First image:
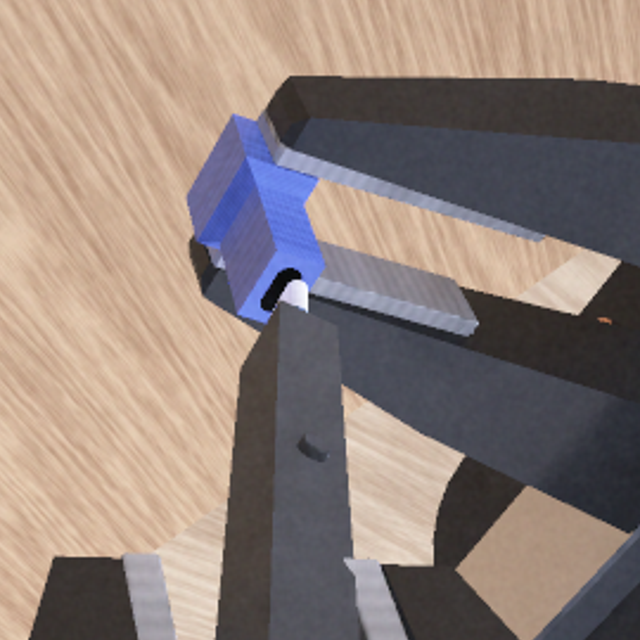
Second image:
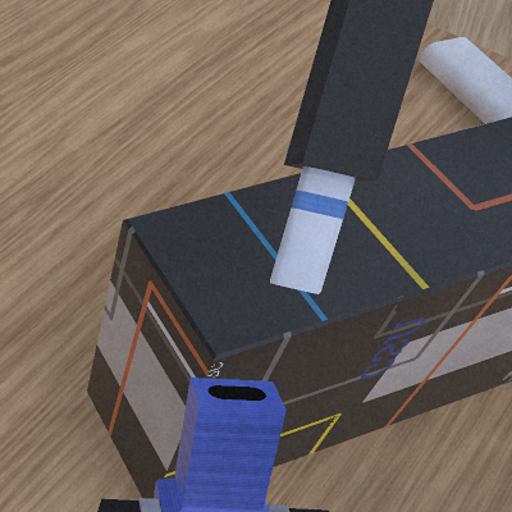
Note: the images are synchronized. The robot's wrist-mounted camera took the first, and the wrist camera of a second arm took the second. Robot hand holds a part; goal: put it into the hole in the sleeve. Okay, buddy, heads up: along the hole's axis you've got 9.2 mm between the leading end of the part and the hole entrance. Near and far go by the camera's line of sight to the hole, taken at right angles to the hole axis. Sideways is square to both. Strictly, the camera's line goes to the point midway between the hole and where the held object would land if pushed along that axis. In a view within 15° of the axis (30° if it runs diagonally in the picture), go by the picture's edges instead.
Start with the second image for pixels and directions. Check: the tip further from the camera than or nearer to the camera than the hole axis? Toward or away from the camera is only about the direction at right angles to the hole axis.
Further
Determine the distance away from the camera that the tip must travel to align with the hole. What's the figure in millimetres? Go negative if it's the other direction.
-5
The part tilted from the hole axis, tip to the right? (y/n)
No
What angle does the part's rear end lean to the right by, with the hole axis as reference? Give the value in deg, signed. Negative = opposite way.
4.5
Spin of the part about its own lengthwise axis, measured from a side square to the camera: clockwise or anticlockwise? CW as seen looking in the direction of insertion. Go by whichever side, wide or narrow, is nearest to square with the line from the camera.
Anticlockwise
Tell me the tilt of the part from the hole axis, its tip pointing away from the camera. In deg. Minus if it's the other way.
-19.7
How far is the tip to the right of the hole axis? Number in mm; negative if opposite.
3
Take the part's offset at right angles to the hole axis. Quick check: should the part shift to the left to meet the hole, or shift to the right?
It should shift to the left.
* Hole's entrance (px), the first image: (280, 290)
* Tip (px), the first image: (288, 303)
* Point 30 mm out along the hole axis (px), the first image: (351, 520)
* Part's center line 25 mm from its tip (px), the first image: (287, 421)
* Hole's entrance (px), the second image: (236, 392)
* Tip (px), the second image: (294, 288)
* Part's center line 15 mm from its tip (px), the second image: (344, 121)
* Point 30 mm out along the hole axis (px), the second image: (303, 51)
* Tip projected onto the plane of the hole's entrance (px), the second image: (275, 376)
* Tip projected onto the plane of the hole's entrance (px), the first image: (270, 242)
